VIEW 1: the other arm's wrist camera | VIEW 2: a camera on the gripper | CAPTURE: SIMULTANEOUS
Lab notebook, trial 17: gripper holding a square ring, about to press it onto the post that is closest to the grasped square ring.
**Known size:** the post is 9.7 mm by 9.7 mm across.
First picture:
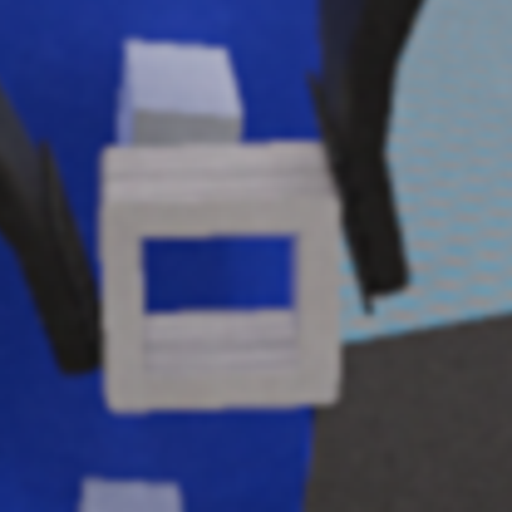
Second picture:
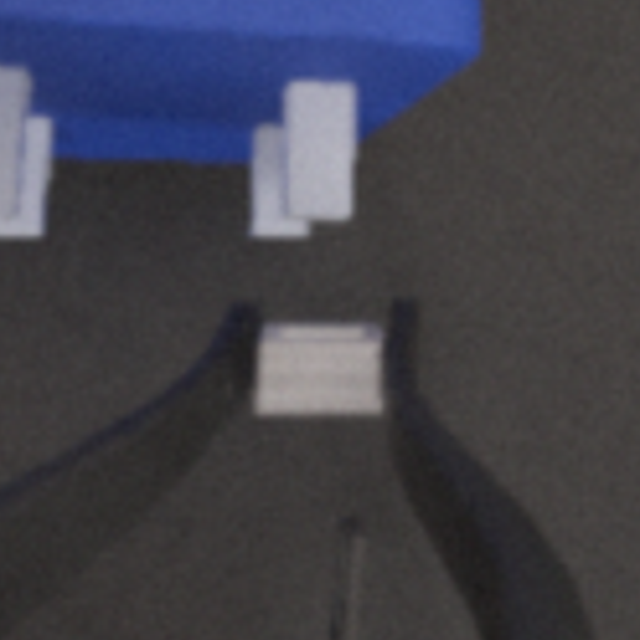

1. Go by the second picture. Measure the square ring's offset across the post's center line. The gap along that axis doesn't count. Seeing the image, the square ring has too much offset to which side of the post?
The right

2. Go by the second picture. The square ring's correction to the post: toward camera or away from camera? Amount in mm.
Toward camera, 1.2 mm.

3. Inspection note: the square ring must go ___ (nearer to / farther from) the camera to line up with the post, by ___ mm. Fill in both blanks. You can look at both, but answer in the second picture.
Nearer to, 1.2 mm

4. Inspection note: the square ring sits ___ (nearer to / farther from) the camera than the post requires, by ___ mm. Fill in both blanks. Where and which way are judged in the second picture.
Farther from, 1.2 mm

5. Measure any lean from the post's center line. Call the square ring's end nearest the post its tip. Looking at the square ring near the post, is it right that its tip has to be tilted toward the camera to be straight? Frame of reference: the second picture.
No

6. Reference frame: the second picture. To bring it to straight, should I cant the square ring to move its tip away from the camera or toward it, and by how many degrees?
Tip away from the camera, 6°
